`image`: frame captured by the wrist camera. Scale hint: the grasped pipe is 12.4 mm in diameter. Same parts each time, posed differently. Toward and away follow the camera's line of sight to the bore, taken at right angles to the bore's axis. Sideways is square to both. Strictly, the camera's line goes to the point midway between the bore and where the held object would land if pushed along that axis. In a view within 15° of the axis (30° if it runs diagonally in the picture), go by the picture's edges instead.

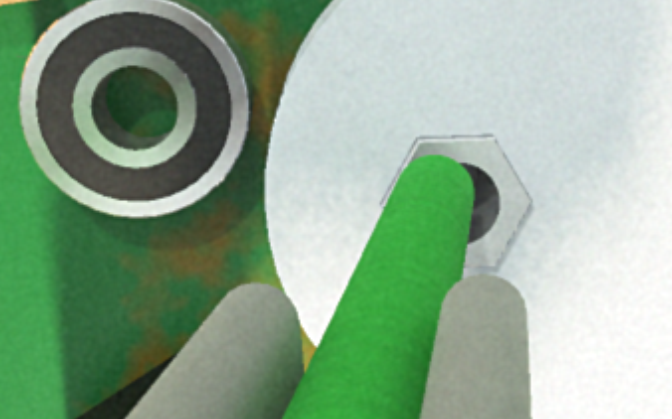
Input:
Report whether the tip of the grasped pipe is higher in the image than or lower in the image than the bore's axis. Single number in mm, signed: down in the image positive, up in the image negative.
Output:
-2
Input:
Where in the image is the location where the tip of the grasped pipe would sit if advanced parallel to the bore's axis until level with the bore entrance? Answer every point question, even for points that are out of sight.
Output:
(433,189)

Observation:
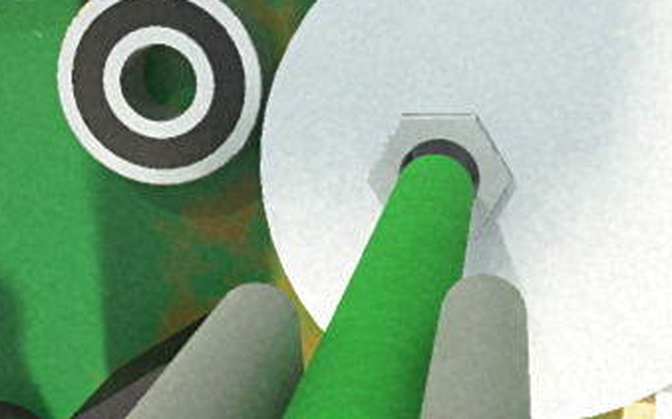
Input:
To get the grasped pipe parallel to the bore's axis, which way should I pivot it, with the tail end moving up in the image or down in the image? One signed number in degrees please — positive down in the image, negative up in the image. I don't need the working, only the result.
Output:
0
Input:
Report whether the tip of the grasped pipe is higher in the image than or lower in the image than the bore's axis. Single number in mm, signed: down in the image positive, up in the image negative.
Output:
0
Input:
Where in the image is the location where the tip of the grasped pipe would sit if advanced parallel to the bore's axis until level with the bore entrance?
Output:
(439,179)

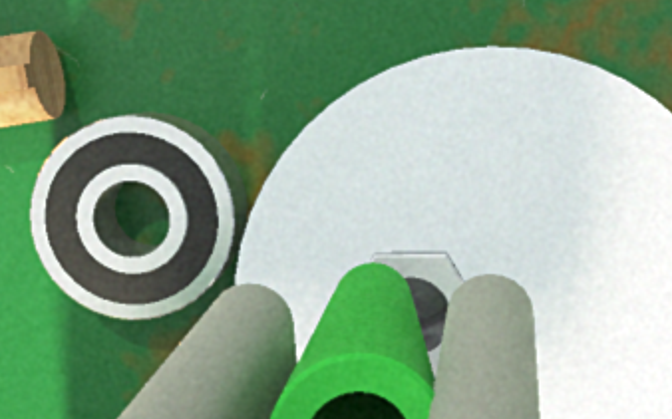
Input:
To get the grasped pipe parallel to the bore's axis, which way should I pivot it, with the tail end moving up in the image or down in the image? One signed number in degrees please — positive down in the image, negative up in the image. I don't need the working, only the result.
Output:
7
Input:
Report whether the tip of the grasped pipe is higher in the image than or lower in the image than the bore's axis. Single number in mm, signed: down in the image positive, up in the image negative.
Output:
-5
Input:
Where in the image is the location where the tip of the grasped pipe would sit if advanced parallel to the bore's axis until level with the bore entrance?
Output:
(378,285)

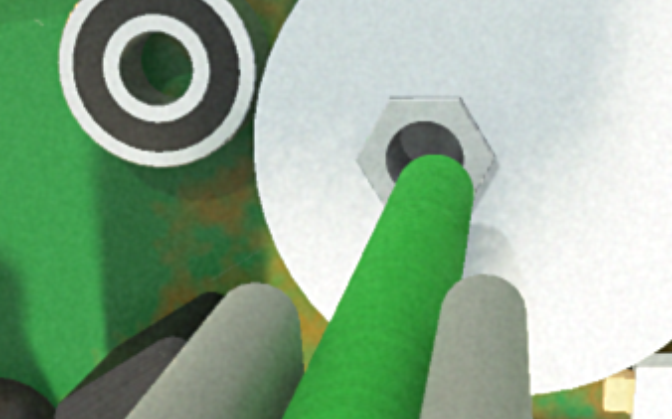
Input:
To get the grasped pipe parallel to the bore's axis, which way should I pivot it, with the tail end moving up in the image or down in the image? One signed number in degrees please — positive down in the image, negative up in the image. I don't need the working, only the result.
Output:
0
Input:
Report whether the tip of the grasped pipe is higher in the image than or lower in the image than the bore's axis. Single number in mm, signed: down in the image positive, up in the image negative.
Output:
2
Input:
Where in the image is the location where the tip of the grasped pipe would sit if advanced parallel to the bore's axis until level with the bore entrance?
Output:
(441,169)

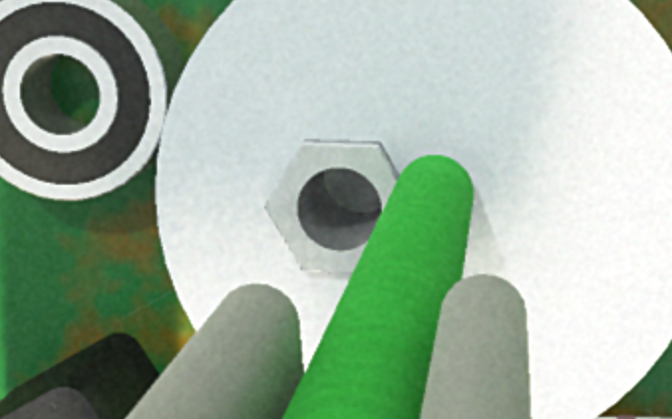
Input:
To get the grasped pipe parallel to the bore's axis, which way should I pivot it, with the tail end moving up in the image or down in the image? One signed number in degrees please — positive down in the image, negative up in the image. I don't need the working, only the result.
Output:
0
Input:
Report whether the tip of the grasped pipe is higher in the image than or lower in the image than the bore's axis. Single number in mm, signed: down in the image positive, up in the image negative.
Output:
-3
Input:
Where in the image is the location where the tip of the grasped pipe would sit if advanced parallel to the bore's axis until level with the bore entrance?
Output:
(435,192)

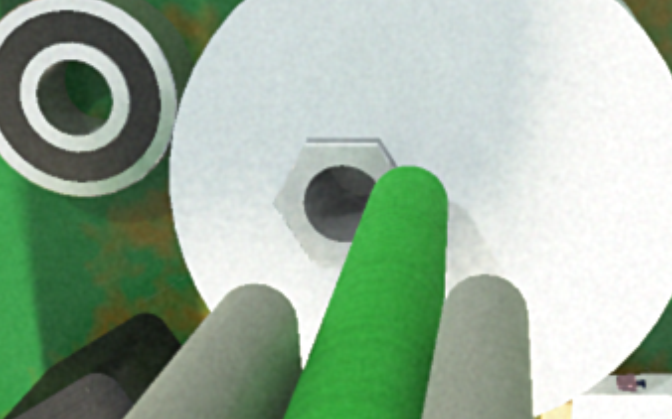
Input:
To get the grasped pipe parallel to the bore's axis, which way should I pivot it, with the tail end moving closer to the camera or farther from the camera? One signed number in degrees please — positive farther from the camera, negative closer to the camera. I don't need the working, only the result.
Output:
7
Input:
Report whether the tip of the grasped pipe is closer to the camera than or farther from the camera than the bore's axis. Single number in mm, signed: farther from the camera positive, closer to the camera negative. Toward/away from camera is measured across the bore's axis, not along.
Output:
-8
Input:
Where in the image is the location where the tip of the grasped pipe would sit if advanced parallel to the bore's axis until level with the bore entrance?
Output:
(415,184)

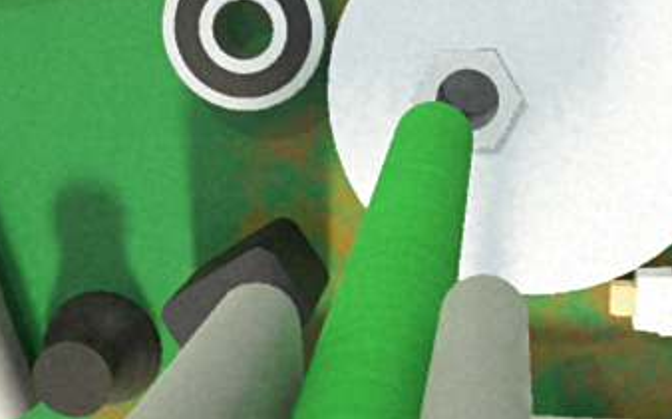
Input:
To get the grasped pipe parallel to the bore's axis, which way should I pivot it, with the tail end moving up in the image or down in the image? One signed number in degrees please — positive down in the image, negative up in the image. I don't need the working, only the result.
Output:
-5
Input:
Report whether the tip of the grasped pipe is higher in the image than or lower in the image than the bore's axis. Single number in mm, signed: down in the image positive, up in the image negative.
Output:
-4
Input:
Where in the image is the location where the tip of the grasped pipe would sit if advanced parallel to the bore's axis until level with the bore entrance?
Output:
(454,82)

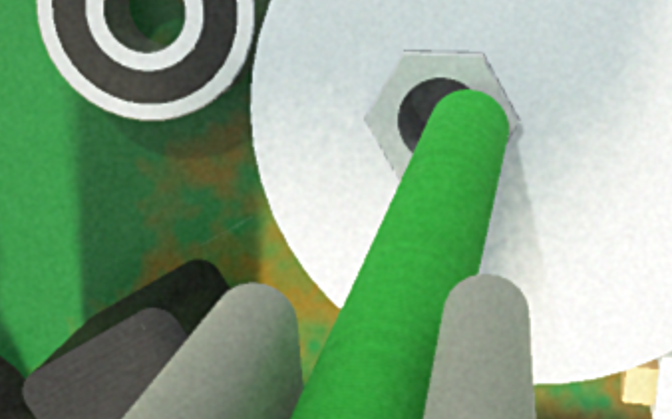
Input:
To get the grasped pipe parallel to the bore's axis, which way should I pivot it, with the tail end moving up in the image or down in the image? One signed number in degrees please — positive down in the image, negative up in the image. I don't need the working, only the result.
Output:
-6
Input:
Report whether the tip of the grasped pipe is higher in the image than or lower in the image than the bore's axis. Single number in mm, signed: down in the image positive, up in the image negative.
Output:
1
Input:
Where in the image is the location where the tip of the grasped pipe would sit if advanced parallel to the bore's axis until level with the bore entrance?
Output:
(469,126)
